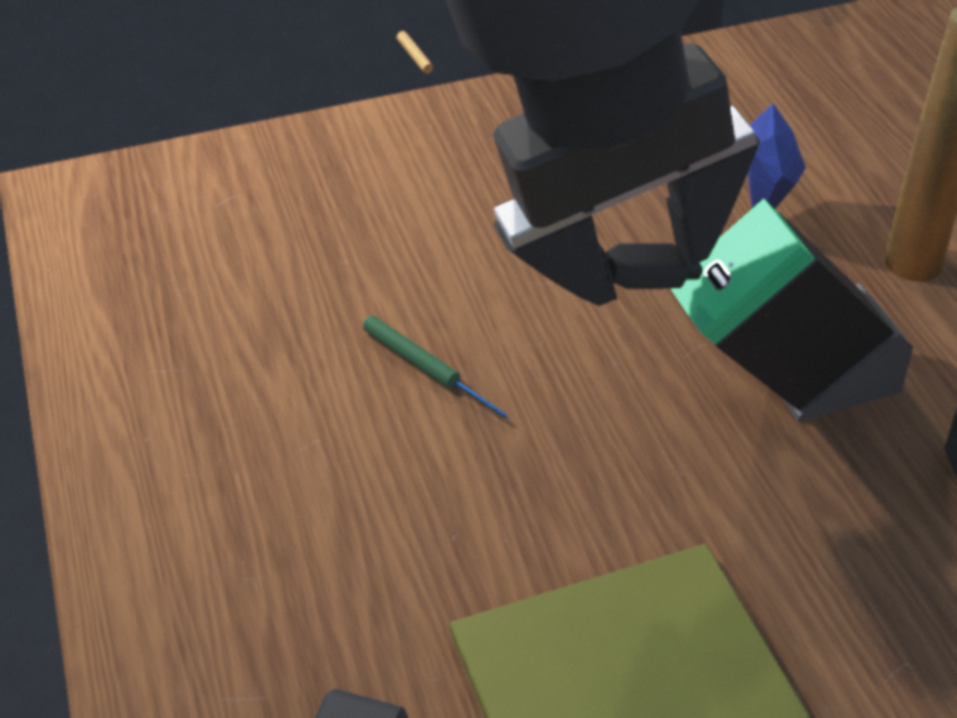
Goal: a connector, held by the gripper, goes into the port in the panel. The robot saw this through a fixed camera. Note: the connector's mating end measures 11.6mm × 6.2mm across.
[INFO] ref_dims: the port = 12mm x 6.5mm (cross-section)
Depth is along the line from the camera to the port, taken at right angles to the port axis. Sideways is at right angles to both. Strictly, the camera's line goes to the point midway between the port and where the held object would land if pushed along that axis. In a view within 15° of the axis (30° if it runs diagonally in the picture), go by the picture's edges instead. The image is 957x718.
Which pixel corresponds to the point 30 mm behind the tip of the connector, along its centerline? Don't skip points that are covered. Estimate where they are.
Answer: (622, 266)
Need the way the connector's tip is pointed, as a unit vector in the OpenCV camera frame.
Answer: [0.90, -0.04, 0.42]
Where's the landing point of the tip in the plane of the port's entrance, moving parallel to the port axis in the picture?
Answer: (705, 274)
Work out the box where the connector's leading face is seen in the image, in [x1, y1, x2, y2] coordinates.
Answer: [684, 248, 705, 282]
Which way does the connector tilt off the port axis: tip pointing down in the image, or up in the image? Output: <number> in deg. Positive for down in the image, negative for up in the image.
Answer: -32.7
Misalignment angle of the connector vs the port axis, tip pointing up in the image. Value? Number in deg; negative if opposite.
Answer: 32.7
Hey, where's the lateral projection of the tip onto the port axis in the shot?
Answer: (707, 266)
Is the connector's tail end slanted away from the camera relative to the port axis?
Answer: yes
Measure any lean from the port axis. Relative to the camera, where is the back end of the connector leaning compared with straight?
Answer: Away from the camera
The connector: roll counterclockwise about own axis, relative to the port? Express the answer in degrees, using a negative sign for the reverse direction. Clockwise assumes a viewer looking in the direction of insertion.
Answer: 0.0
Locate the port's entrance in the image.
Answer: (718, 275)
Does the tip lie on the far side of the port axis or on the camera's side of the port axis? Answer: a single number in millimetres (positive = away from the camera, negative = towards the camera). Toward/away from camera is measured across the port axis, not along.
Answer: 5
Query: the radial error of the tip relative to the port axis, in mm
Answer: 5 mm
